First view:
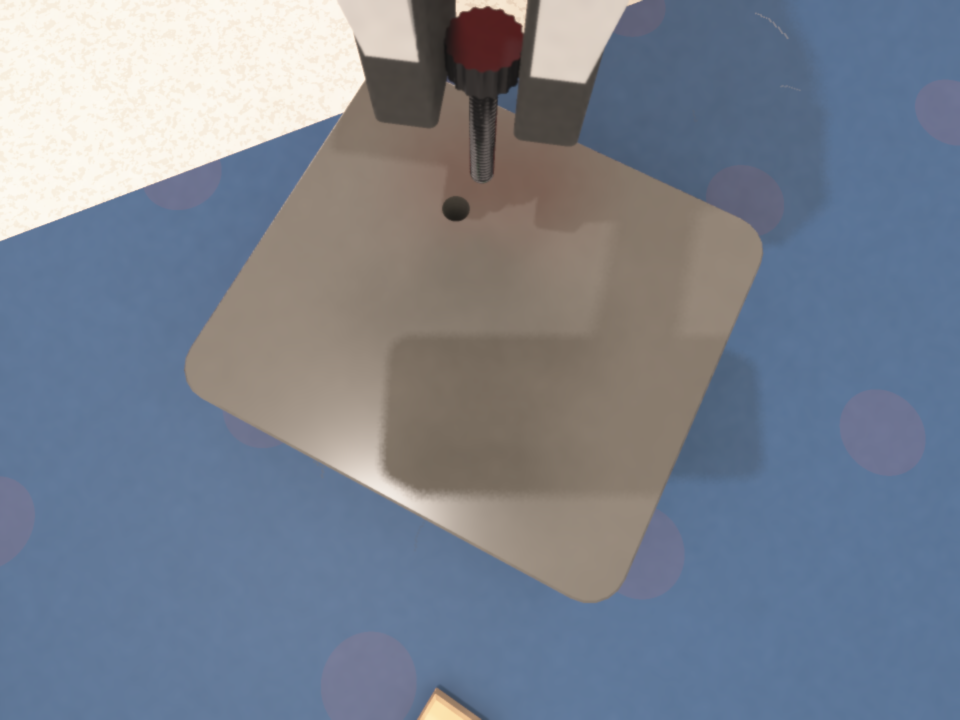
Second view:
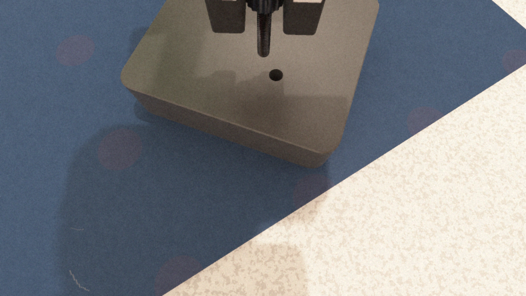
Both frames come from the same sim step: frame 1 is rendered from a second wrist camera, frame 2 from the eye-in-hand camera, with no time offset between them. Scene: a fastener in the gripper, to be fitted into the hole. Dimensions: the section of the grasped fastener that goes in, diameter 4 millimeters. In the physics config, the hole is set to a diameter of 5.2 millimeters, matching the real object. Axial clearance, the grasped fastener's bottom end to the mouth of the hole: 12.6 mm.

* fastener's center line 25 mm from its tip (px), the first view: (484, 41)
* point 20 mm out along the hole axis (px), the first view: (451, 143)
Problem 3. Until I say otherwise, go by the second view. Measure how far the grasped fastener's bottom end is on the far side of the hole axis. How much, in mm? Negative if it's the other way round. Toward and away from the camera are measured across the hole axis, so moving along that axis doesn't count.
-0.3
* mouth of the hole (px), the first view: (456, 208)
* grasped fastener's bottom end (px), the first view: (481, 173)
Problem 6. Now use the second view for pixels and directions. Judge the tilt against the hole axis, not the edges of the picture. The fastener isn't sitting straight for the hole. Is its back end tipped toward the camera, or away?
Toward
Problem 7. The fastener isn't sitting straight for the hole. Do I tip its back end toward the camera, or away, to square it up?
Away
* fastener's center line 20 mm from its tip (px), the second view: (264, 2)
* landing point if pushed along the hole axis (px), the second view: (263, 75)
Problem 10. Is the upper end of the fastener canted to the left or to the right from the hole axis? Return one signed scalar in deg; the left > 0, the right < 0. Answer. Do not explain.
-1
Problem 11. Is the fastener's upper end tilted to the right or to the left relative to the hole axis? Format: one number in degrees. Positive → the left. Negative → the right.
-1
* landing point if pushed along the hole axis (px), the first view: (480, 211)
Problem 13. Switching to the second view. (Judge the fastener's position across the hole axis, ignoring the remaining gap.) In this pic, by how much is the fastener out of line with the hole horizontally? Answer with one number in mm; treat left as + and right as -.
+4.6 mm
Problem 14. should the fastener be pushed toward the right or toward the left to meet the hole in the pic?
toward the right
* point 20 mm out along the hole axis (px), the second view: (279, 35)
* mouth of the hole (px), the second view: (275, 75)
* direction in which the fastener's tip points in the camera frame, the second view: [-0.01, 0.26, 0.96]
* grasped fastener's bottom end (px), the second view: (263, 52)
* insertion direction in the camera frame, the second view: [0.00, 0.32, 0.95]
